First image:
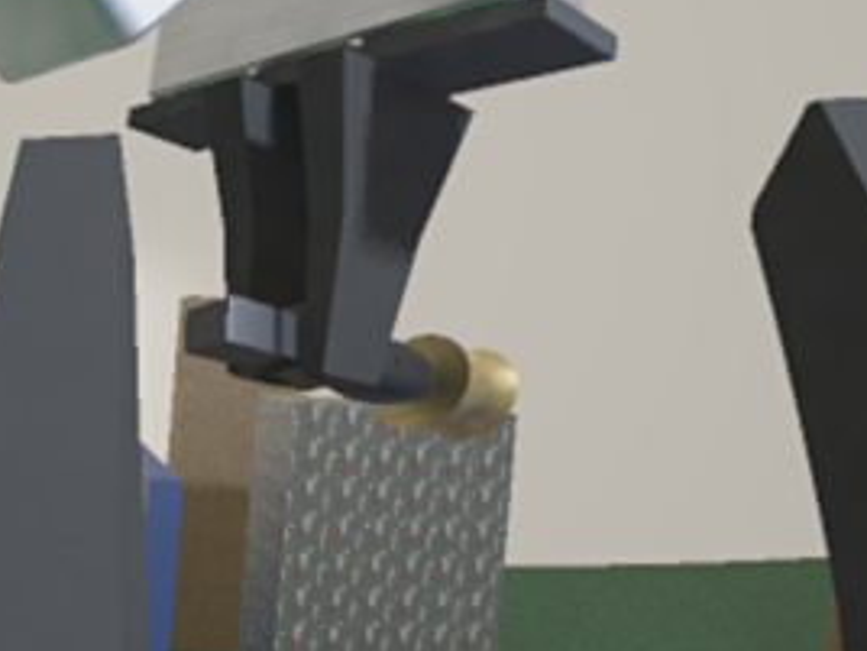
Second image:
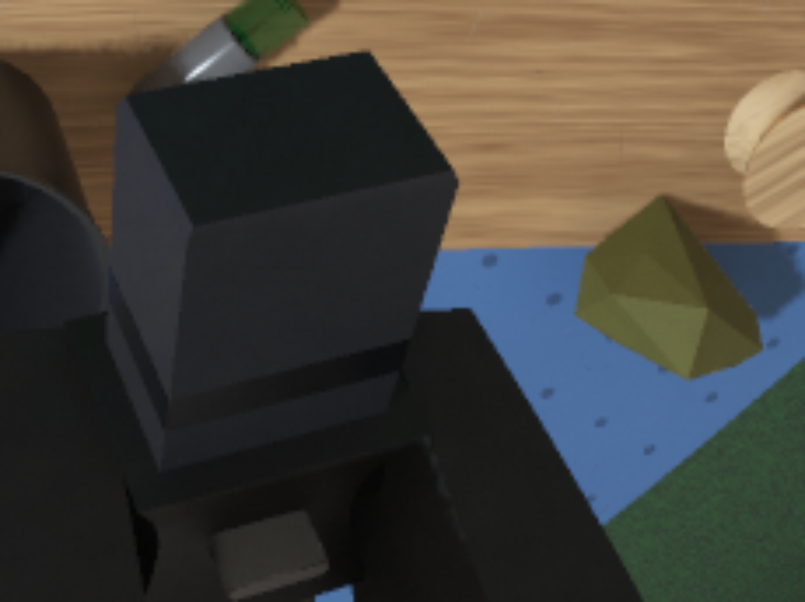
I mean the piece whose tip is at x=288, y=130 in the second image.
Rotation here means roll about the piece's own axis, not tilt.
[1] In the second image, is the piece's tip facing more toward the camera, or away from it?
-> toward
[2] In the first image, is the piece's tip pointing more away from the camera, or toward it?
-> toward
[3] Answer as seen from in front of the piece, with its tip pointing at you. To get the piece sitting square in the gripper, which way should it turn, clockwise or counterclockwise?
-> clockwise
